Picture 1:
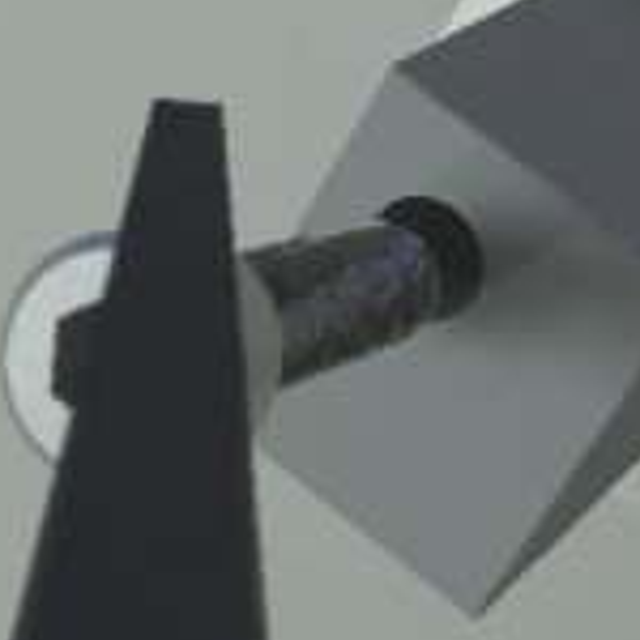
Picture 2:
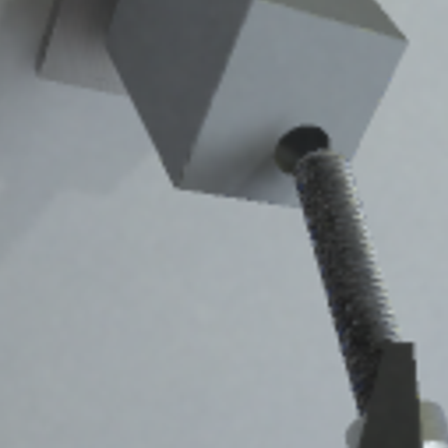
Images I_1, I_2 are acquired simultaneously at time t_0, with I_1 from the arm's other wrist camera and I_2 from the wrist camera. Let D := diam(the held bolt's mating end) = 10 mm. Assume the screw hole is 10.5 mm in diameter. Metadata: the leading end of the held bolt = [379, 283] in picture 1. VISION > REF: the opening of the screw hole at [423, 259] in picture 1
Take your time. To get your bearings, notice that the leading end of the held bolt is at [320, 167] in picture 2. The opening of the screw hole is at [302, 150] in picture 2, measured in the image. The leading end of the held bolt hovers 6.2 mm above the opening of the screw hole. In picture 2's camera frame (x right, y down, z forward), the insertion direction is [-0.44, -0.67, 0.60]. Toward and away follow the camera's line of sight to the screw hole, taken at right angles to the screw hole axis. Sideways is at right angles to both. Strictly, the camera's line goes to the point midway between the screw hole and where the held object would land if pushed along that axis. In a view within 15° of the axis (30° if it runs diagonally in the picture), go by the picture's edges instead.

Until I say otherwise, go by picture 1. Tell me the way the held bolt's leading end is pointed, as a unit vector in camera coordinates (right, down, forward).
[0.27, -0.04, 0.96]
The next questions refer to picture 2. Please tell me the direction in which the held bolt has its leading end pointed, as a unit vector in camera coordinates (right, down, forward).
[-0.28, -0.85, 0.45]
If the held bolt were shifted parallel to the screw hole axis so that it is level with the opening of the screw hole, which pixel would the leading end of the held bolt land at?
[307, 147]
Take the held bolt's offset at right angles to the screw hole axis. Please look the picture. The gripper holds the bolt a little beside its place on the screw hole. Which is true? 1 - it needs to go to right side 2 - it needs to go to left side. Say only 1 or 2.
2
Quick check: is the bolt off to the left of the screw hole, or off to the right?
It's off to the right.
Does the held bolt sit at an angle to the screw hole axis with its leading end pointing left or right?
Right
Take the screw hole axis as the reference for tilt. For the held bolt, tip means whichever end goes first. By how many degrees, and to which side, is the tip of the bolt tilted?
13° to the right
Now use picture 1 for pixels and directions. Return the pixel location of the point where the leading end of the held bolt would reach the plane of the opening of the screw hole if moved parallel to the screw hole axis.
[412, 261]
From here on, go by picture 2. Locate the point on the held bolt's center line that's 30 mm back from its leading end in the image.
[362, 312]
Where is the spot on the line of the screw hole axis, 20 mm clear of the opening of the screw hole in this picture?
[346, 218]
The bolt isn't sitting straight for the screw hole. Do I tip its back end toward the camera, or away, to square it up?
Toward
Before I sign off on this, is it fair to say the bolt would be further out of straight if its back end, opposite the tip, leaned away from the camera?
Yes
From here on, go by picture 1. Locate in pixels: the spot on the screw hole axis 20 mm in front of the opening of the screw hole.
[311, 334]
